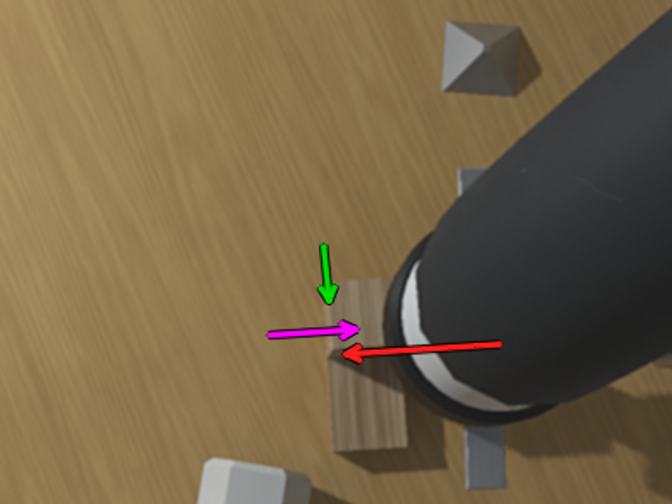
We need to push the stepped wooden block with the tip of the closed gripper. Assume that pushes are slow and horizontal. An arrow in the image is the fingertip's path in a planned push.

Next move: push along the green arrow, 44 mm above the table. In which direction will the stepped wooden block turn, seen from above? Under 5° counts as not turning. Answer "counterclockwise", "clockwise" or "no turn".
counterclockwise
